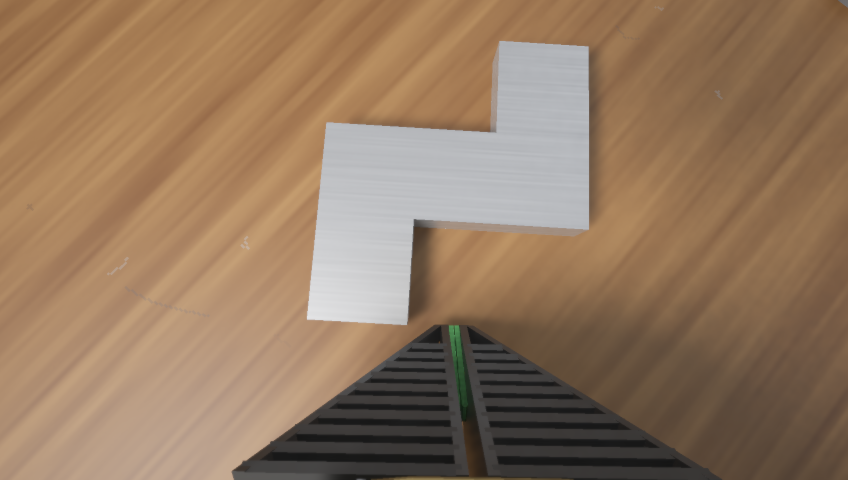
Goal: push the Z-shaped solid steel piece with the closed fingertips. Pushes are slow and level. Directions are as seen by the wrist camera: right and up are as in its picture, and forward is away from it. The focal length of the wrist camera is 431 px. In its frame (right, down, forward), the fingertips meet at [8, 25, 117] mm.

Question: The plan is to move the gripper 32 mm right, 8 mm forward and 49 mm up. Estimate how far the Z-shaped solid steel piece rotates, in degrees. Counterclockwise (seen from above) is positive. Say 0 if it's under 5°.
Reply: 25

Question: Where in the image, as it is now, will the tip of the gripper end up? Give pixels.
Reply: [561, 156]

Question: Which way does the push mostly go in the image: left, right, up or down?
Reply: up

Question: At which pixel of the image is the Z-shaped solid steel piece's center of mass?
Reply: [454, 181]
